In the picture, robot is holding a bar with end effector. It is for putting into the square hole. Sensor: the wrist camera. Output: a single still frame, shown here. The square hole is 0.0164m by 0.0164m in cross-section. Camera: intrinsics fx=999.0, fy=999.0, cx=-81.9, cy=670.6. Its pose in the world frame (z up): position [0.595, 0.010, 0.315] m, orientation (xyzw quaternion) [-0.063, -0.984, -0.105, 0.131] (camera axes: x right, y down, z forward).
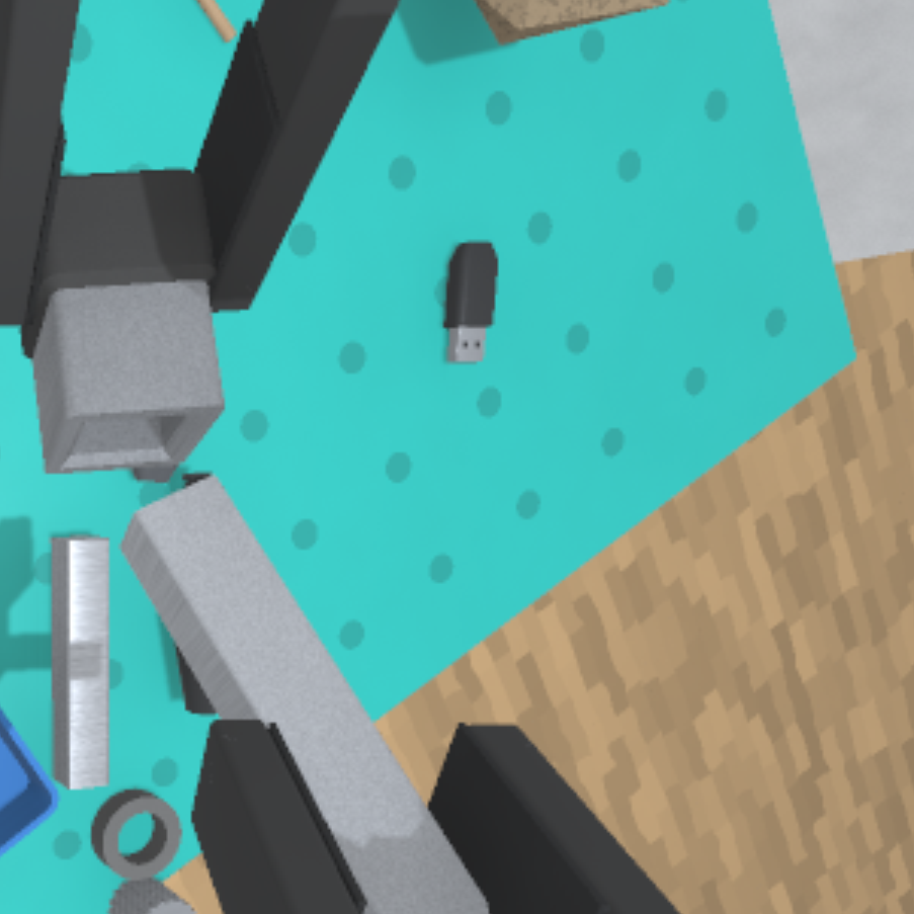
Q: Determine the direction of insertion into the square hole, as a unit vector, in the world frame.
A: [-0.10, -0.92, -0.37]
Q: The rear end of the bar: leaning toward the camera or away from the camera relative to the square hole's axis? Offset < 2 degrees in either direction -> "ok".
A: ok
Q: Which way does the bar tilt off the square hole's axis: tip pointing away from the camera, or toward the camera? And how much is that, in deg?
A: 1 degree away
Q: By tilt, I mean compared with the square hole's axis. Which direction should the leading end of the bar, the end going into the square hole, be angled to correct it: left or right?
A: right
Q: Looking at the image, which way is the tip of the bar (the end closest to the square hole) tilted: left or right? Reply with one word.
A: left
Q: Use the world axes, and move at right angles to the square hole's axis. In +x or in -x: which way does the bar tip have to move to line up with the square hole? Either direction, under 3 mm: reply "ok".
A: +x
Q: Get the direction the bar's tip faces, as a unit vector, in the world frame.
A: [0.22, -0.82, -0.53]
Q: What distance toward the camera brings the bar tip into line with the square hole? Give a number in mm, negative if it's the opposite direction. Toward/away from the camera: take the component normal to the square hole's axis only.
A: 2.1
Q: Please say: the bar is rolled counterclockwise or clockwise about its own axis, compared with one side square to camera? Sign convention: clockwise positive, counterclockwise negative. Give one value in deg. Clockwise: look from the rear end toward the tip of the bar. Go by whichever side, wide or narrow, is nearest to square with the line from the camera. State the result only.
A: 23
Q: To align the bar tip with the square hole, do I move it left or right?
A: left
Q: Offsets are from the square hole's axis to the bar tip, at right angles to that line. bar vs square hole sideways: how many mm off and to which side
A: 4.3 mm, right
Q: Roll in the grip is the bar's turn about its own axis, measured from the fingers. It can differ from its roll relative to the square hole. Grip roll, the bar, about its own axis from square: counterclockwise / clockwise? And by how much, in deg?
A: 2 degrees counterclockwise
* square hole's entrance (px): [129, 442]
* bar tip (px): [165, 512]
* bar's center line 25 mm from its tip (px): [245, 642]
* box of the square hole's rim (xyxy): [71, 418, 192, 464]
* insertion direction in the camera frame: [-0.09, -0.98, 0.16]
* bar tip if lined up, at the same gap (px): [138, 513]
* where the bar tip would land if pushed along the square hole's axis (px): [156, 442]
